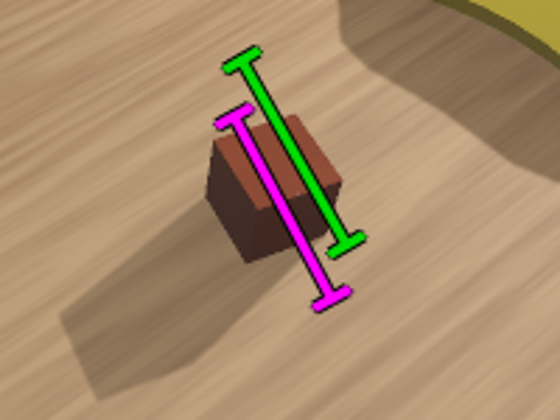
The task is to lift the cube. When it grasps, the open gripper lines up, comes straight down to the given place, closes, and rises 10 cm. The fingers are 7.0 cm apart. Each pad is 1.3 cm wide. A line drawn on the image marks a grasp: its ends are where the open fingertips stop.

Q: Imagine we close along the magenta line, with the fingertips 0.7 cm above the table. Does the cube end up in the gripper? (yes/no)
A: yes
